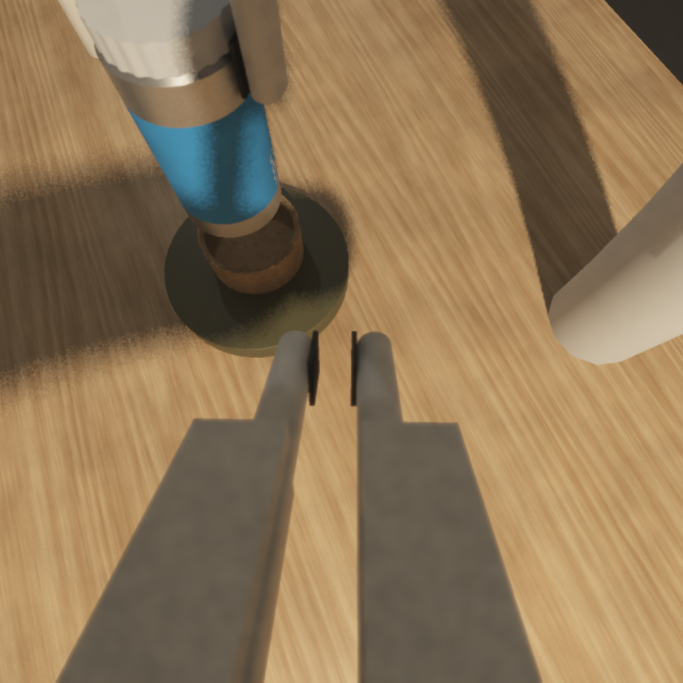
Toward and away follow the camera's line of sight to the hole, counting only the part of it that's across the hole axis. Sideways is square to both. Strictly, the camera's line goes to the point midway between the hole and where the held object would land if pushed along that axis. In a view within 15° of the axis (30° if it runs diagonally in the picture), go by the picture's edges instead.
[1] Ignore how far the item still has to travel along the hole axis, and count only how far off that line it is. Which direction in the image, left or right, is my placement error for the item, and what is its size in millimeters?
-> Left, 1.6 mm

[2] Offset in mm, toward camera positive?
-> 1.5 mm

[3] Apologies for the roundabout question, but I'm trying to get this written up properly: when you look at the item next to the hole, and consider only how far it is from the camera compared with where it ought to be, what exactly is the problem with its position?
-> It's too close to the camera

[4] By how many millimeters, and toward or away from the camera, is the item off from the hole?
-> 1.5 mm toward the camera.
